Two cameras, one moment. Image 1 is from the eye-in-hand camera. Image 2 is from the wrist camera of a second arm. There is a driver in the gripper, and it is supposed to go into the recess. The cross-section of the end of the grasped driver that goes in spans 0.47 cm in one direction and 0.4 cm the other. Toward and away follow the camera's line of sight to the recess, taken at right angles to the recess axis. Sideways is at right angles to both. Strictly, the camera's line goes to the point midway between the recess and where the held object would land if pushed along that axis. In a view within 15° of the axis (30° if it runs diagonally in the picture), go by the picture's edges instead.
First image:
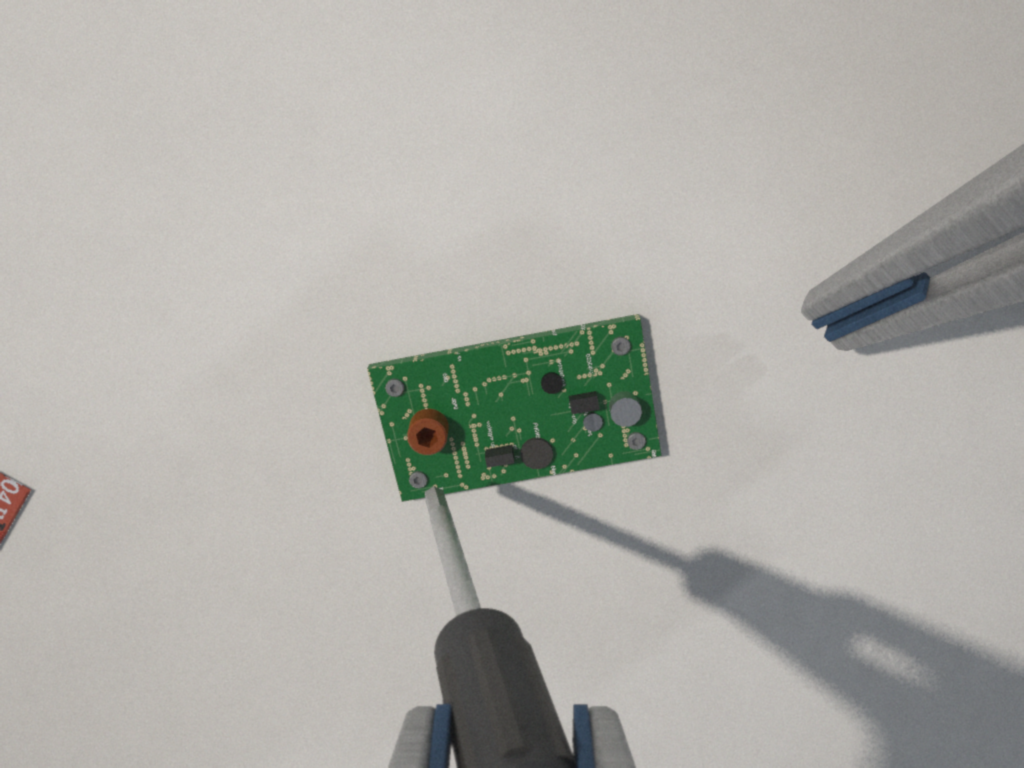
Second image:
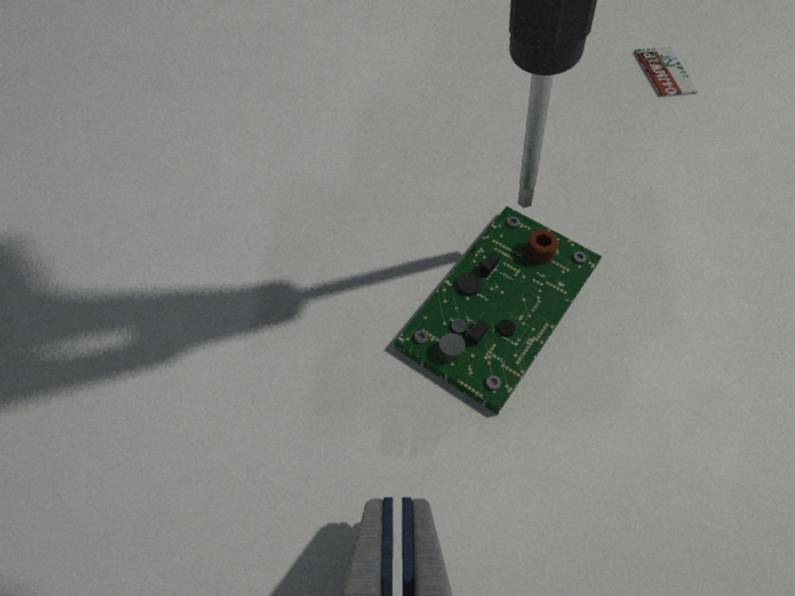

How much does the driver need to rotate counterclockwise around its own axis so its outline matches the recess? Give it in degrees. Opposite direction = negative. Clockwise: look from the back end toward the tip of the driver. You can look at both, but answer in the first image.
11

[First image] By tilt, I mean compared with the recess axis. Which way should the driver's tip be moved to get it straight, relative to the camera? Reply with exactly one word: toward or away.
toward

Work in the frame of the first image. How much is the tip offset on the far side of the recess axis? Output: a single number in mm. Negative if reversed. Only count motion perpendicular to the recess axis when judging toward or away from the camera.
8.1

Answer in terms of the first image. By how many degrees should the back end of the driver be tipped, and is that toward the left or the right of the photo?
11°, toward the left.
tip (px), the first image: (434, 495)
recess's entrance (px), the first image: (426, 437)
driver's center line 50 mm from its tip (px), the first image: (470, 619)
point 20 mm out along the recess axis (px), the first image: (419, 475)
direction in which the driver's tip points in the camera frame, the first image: [-0.20, -0.33, 0.92]
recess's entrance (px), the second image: (543, 240)
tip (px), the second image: (525, 202)
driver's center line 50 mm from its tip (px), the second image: (542, 77)
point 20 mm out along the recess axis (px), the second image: (560, 196)
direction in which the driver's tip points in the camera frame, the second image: [0.12, 0.40, 0.91]
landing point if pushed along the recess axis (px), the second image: (517, 228)
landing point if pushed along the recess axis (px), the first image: (438, 471)
